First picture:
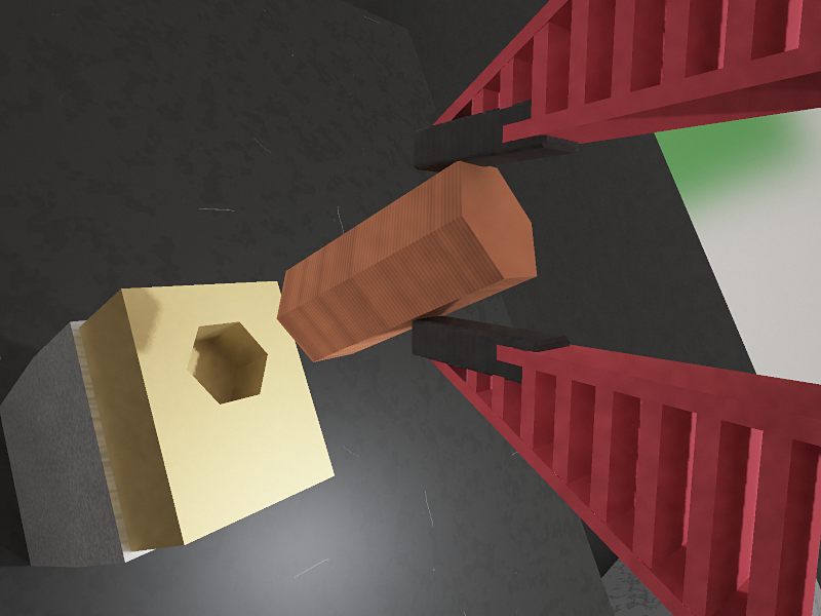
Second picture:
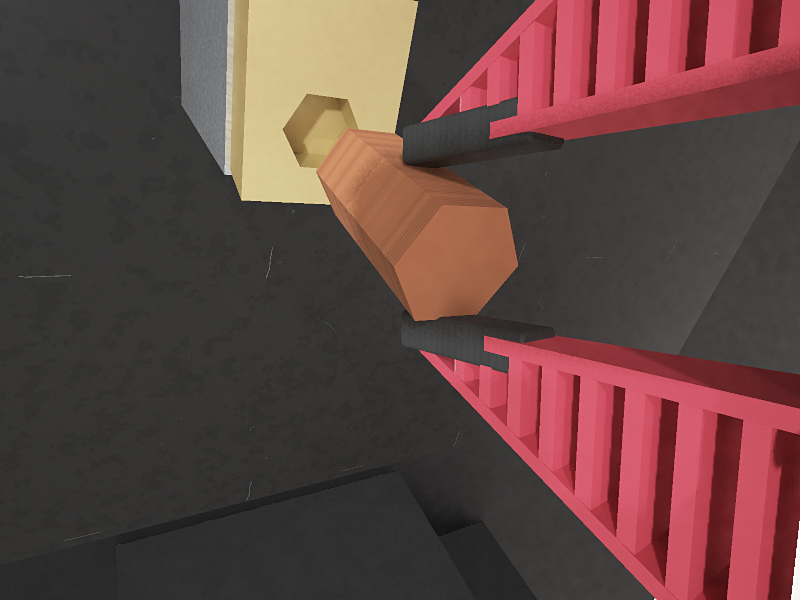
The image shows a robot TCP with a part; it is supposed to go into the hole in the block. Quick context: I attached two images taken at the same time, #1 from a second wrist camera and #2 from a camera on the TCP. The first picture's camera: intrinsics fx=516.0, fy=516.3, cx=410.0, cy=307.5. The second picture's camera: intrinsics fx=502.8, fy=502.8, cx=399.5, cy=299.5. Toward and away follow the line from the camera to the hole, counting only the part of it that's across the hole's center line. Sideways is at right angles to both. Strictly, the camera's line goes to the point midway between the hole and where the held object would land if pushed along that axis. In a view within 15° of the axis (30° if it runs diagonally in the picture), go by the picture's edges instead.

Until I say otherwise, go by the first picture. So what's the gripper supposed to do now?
It's lined up and straight, so push it straight in.
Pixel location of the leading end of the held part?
[320, 313]
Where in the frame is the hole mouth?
[230, 361]
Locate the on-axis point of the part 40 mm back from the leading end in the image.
[478, 230]
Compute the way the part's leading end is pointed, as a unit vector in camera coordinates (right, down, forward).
[-0.73, 0.33, 0.60]
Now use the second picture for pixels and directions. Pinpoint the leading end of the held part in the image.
[364, 174]
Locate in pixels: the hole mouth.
[323, 133]
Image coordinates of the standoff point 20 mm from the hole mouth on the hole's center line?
[344, 154]
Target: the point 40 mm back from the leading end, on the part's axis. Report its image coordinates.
[447, 254]
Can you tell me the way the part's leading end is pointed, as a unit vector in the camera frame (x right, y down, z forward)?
[-0.38, -0.51, 0.77]
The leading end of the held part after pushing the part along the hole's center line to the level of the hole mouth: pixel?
[323, 133]
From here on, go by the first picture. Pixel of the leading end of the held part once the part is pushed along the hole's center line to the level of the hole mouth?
[230, 361]
